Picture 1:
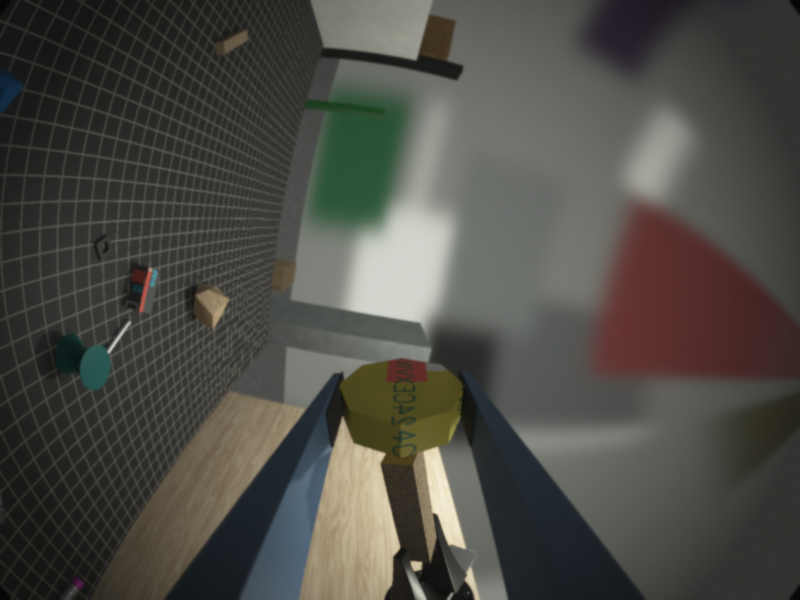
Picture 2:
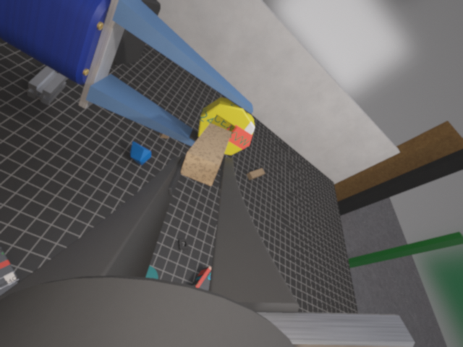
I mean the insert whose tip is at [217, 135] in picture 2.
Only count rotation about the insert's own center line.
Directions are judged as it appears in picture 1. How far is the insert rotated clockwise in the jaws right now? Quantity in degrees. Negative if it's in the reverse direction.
-21
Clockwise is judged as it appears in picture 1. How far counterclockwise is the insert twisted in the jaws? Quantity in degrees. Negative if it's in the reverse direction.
+21
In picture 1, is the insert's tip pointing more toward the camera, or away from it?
toward
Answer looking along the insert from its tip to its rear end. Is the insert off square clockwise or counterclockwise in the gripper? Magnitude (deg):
counterclockwise, 21°
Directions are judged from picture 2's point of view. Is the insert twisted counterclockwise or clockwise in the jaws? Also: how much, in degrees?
clockwise, 21°
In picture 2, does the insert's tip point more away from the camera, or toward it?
away
